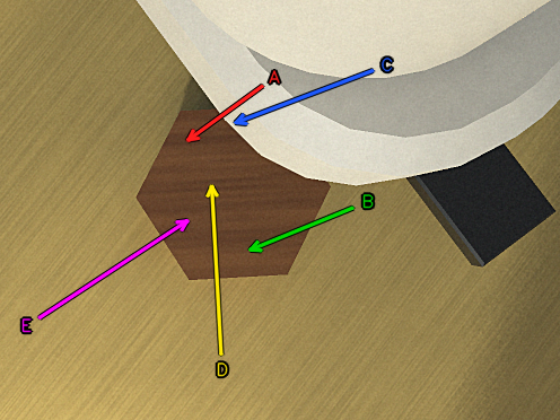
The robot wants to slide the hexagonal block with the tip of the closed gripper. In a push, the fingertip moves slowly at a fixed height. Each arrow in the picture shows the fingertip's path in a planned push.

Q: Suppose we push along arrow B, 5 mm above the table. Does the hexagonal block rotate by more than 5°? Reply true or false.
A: true
